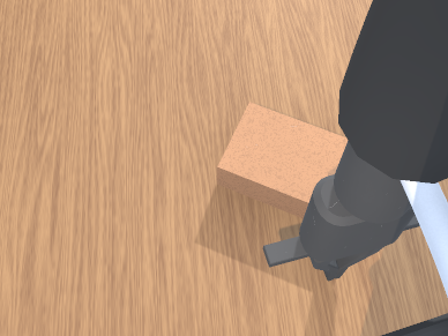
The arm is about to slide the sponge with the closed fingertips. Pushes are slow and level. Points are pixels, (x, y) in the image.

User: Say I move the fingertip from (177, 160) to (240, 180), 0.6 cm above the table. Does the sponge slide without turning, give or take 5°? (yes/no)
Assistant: no
